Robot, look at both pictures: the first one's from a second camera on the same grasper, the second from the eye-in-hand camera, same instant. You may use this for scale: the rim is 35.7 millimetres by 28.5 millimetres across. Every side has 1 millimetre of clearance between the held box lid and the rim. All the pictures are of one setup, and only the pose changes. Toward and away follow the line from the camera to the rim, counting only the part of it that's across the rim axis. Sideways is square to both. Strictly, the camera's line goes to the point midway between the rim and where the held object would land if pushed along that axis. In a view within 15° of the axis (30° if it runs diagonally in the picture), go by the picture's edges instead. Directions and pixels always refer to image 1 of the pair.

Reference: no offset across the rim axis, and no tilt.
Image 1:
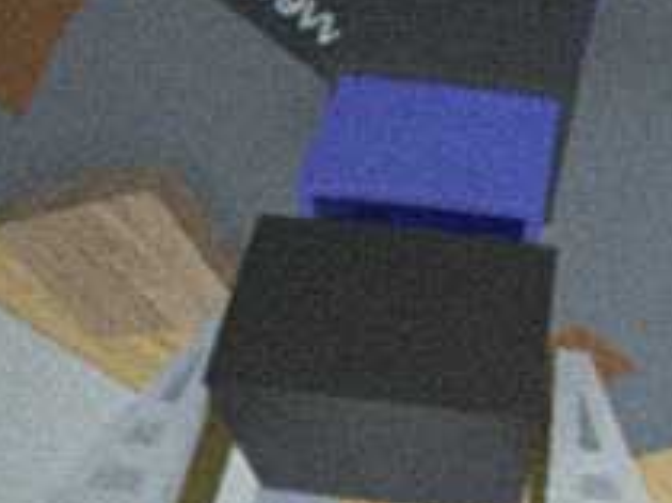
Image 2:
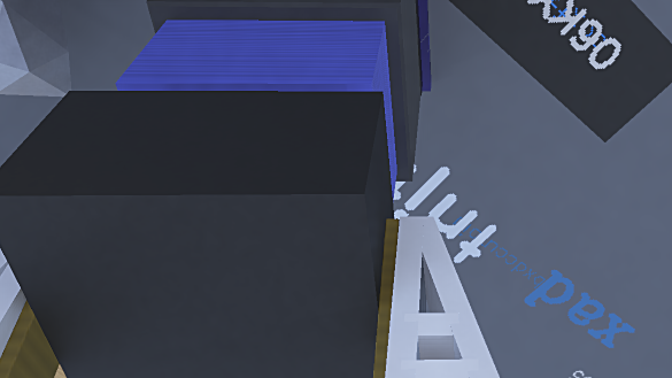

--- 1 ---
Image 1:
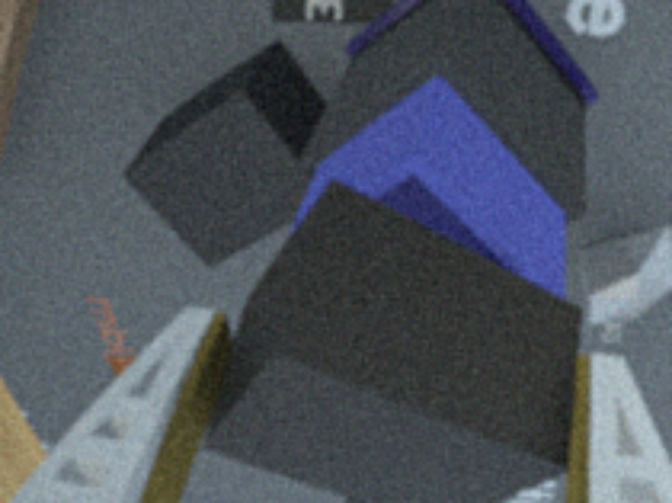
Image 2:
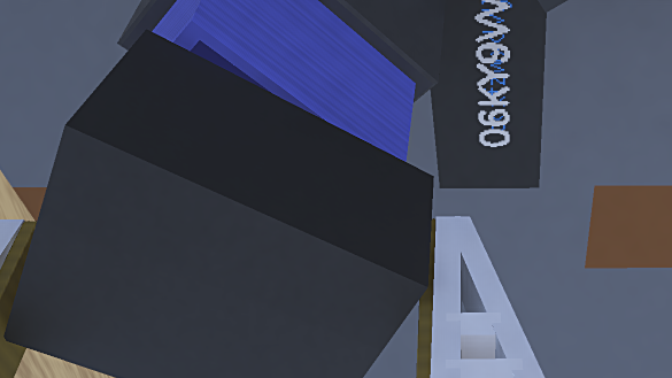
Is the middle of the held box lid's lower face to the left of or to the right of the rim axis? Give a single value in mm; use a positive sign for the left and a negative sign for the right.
2

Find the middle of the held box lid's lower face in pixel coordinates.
[405, 299]

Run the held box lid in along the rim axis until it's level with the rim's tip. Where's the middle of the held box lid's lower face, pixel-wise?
[412, 271]

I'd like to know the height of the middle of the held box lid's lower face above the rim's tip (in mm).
6 mm
